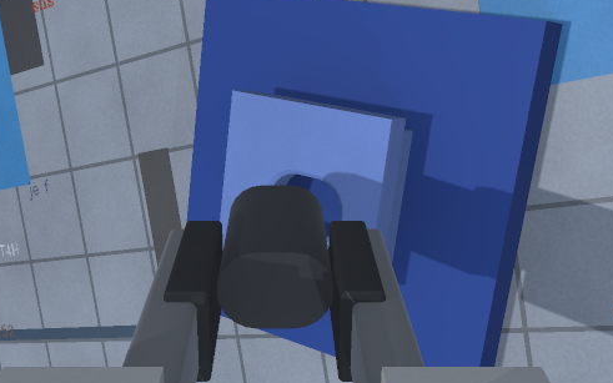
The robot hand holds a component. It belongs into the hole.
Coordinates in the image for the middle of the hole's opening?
(302, 207)
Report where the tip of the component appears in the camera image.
(276, 217)
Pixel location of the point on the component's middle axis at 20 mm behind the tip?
(275, 254)
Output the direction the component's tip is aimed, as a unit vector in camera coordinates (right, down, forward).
[0.00, -0.36, 0.93]
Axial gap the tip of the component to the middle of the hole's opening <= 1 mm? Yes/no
No
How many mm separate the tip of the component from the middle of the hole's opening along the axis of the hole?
21.5 mm
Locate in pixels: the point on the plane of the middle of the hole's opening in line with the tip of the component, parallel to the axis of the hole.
(330, 204)
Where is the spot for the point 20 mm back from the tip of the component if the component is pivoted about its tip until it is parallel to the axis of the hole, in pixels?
(214, 232)
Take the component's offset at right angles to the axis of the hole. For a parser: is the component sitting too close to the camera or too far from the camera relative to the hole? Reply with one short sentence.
It is too close to the camera.
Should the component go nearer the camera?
No
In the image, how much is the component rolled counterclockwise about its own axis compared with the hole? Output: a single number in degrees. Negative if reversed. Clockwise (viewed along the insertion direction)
5
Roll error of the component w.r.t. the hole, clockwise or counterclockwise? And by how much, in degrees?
5° counterclockwise
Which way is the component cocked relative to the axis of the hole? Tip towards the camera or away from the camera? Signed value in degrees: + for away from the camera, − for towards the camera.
30
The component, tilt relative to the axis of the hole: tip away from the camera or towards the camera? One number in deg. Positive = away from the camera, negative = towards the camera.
30
